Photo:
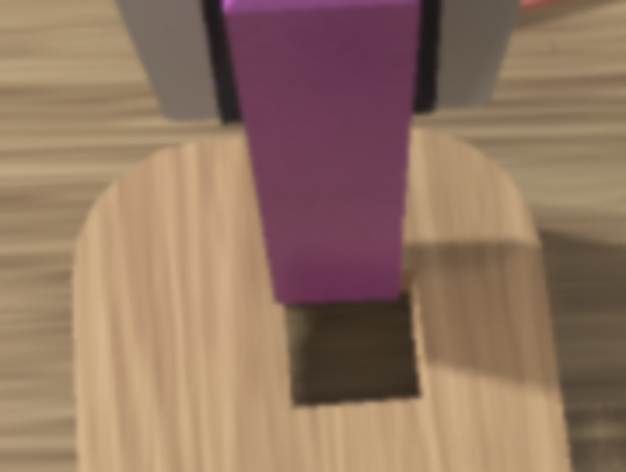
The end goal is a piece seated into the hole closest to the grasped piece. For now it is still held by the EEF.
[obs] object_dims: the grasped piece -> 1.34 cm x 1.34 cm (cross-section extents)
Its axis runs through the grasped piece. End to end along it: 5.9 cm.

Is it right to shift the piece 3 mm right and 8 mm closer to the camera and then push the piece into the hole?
No. Swing the piece's top 2° right, pivoting on its tip. Turn it 2° counterclockwise, as seen from its top. Then make that move, and slide it straight in.
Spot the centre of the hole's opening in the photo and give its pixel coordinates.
(354, 337)
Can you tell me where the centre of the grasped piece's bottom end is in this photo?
(333, 246)
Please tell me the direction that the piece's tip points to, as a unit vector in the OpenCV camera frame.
[0.04, 0.33, 0.94]
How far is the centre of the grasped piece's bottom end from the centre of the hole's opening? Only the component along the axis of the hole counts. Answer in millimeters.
7 mm
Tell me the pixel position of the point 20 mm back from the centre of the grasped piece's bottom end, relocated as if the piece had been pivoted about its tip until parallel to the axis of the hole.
(337, 172)
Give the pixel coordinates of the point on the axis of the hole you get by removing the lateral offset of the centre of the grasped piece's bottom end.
(356, 319)
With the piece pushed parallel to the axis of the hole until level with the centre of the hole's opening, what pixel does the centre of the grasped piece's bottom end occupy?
(333, 267)
